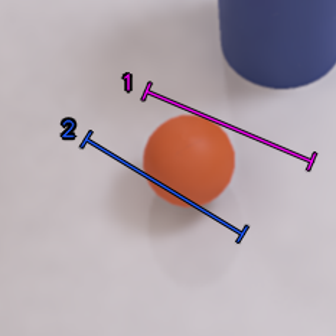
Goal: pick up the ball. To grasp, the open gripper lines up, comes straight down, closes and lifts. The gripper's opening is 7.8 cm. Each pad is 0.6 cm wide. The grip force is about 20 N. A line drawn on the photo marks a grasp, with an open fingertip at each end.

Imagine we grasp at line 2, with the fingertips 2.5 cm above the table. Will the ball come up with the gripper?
No
